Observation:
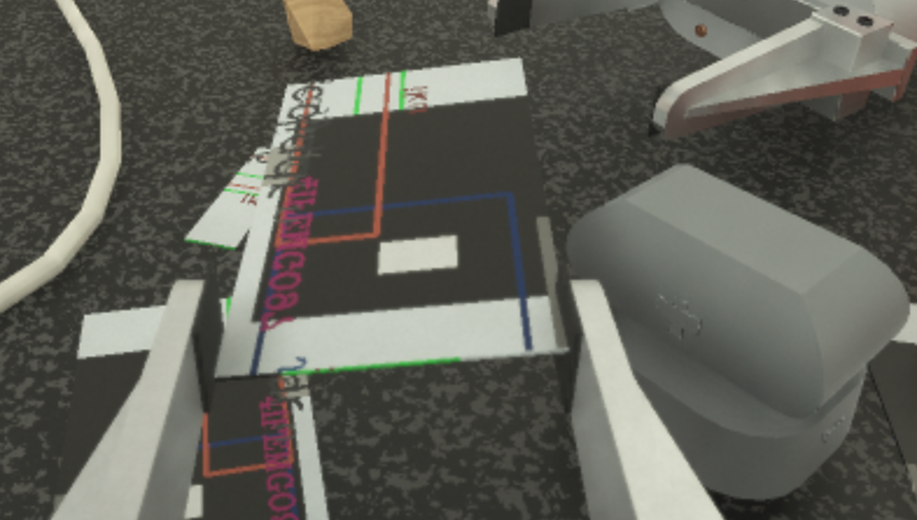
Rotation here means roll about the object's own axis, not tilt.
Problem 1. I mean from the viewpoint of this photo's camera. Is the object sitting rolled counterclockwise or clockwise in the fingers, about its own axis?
Counterclockwise
